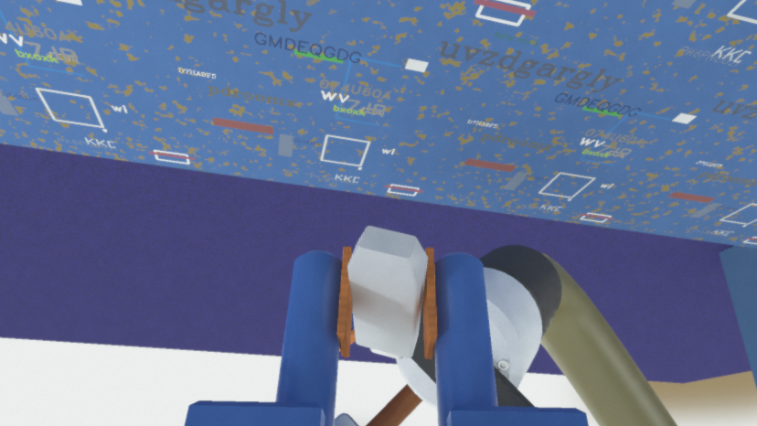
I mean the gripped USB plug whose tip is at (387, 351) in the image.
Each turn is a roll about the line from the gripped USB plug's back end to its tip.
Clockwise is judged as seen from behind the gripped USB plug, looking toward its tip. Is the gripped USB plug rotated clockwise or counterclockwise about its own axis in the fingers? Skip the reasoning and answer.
clockwise
